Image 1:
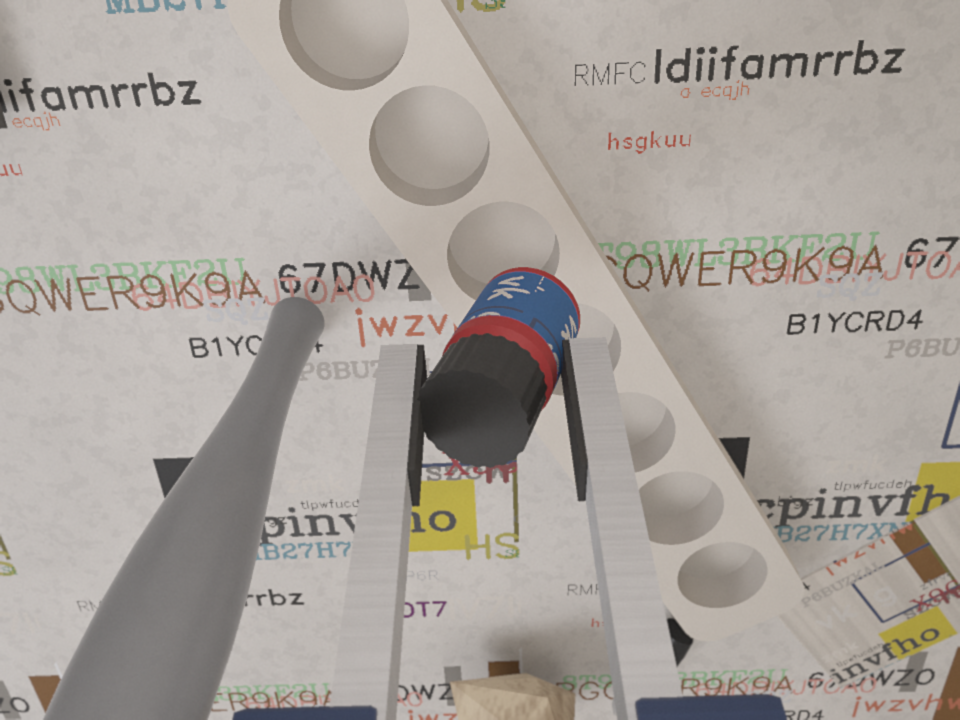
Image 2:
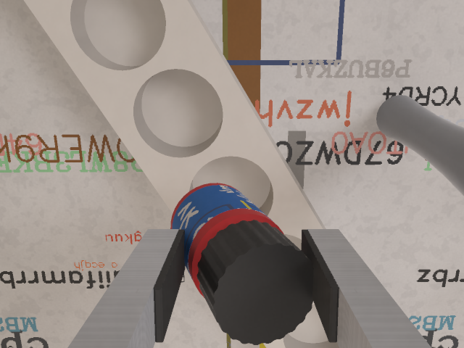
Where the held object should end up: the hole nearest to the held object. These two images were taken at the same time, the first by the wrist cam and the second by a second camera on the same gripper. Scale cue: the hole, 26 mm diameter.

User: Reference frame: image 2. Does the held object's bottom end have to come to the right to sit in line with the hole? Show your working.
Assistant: Leading end at (210, 220), hole at (231, 196)
Gap along the axis ≈ 23.4 mm
Pushed straight in, it lands at (214, 188)
Its miss has a component of 17.7 px to the left
Scale that way ≈ 3.26 px/mm
Offset = 17.7 / 3.26 = 5.4 mm
=> yes
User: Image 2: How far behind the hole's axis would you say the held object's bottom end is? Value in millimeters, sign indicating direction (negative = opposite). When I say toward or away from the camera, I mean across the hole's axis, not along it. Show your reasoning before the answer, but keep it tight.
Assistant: Image 2: leading end at (210, 220), hole at (231, 196)
Image 1: leading end at (532, 309), hole at (503, 255)
Let g be the gap along the axis, d the offset away from image 2's camera, and s the offset to the right in image 2
s ≈ -5.4 mm
In image 2 it looks 6.3 mm out along the axis: 0.36 g + 0.93 d + 0.05 s = 6.3
In image 1 it looks 11.4 mm out along the axis: 0.38 g - 0.92 d - 0.11 s = 11.4
Solving: g = 23.5 mm, d = -2.0 mm
=> -2.0
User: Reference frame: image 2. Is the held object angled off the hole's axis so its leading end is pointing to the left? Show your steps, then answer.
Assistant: Leading end at (210, 220)
30 mm back along its center line: (249, 272)
If it were straight, that would be at (201, 283)
The difference has a component of 46.7 px to the right
At about 5.05 px/mm, that's 46.7 / 5.05 = 9.2 mm
Its tail end leans asin(9.2 / 30) = 18° that way, so its leading end points to the left
=> yes
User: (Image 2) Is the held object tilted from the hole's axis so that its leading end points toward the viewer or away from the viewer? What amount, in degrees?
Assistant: away, 5 deg
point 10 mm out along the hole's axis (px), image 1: (504, 273)
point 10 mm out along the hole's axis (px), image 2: (230, 209)
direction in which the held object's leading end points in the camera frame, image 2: [-0.31, -0.26, 0.91]
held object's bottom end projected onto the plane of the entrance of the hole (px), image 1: (526, 265)
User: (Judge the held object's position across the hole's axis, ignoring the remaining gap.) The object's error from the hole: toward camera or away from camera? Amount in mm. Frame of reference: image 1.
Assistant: Away from camera, 3.0 mm.
